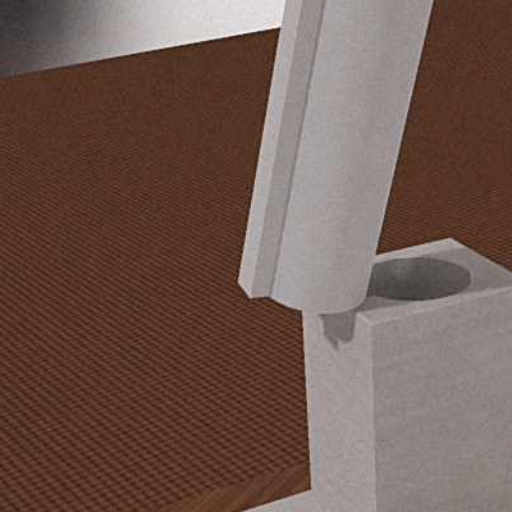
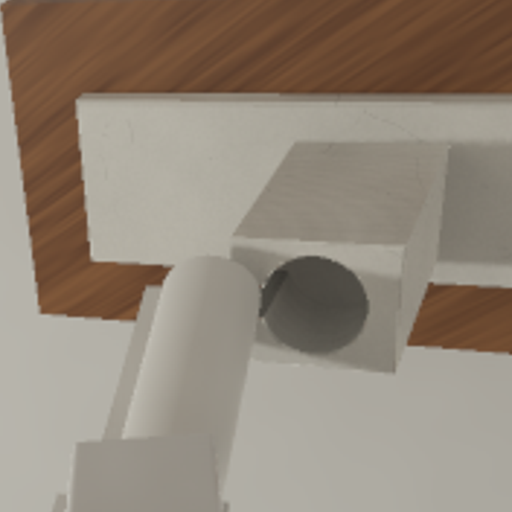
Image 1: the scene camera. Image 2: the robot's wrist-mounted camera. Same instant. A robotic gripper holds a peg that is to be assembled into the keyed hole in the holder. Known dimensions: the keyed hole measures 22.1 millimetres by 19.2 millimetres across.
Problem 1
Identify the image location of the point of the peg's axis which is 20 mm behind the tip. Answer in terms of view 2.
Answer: (194, 369)

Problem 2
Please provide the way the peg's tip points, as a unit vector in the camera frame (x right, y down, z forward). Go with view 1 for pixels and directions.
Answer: [-0.20, 0.84, 0.50]

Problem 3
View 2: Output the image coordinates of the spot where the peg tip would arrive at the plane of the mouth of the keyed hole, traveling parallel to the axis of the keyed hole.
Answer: (215, 290)

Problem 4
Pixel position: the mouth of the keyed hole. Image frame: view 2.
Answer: (313, 307)

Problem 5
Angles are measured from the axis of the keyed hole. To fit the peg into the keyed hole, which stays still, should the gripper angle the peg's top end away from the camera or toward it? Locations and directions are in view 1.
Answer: Angle the top end 7 degrees away from the camera.

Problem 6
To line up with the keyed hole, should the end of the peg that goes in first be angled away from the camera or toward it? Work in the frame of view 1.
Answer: toward

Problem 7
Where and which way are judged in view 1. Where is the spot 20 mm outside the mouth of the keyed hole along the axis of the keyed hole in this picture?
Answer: (412, 162)

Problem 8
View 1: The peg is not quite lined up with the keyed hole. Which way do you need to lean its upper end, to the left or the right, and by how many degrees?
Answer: To the left, 13°

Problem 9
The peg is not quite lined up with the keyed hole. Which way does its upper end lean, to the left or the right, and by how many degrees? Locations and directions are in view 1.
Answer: To the right, 13°

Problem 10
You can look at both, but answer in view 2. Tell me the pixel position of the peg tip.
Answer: (211, 296)

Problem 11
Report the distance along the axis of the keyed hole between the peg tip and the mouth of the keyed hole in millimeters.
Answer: 2 mm

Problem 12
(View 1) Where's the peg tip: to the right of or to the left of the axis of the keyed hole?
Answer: left

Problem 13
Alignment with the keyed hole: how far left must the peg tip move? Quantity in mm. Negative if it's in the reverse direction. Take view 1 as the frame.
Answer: -17

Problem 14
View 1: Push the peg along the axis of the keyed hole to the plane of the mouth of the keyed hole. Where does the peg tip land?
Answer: (312, 296)

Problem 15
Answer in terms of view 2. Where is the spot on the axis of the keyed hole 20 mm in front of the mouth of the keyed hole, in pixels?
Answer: (285, 361)

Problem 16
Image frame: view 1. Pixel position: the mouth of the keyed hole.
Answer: (414, 276)

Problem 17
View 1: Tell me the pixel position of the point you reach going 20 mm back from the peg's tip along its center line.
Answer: (333, 172)

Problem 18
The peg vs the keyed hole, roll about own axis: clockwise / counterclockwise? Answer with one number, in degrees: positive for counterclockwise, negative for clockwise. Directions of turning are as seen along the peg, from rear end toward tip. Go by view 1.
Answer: 0

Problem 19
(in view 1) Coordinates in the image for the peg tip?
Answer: (311, 282)

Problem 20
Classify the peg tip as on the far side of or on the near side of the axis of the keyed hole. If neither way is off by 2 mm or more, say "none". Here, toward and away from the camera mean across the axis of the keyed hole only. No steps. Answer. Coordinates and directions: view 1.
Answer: near side

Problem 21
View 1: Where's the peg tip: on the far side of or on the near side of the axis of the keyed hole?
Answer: near side

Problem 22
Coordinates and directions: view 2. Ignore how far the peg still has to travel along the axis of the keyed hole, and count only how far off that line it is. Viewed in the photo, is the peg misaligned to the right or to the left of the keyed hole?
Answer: Left

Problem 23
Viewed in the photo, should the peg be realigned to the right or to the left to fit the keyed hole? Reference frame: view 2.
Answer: Right
